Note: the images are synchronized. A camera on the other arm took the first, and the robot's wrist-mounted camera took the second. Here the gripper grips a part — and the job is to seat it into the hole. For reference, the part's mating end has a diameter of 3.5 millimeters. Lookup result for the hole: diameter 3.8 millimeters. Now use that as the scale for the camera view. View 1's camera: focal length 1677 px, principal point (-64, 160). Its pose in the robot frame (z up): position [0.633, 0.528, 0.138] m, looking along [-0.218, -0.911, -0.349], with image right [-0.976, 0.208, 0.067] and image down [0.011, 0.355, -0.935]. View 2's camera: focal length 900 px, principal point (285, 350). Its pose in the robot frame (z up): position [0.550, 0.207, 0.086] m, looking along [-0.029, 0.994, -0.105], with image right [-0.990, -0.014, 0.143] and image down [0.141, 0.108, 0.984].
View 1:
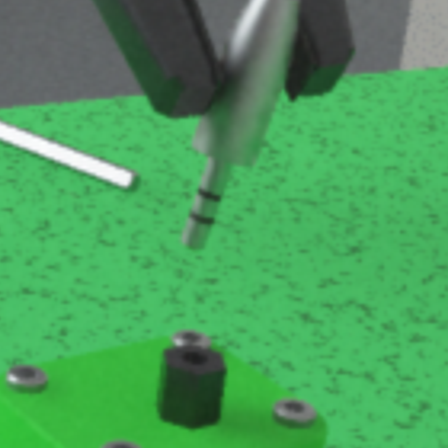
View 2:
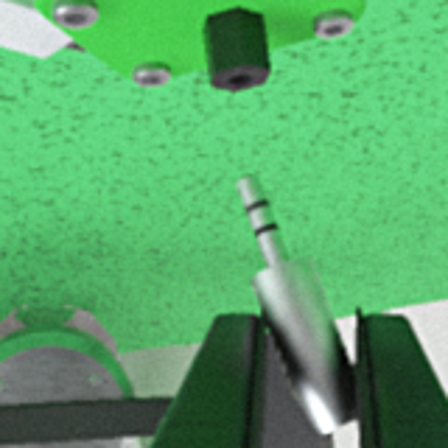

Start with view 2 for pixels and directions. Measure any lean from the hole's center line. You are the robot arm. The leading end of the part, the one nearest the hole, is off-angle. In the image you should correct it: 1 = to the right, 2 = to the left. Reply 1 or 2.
1
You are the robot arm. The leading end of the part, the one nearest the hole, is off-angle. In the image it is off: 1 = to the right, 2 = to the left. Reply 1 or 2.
2
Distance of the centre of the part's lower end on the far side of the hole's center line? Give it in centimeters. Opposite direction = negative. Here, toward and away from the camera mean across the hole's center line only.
-0.3
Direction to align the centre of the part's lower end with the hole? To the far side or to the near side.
Far side
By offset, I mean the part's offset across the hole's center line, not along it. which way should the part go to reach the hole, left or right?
right
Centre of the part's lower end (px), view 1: (191, 247)
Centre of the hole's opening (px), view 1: (194, 358)
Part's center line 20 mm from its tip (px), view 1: (237, 112)
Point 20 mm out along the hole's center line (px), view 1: (212, 226)
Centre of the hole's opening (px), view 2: (240, 79)
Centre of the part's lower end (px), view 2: (246, 177)
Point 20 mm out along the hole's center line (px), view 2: (260, 213)
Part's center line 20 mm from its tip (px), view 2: (296, 310)
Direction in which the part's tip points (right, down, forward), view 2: [-0.35, -0.93, 0.11]
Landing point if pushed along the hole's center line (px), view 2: (230, 71)
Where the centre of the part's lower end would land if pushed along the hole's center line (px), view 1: (178, 348)
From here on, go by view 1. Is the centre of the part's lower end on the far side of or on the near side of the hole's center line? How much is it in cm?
0.2 cm to the far side
